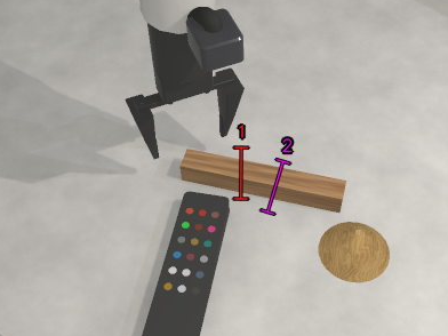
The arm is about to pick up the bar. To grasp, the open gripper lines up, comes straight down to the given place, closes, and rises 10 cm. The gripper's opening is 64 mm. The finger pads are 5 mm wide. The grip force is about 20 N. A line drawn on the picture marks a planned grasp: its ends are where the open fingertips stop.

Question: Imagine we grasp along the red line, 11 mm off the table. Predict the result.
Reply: It's held firmly, and lifts cleanly.
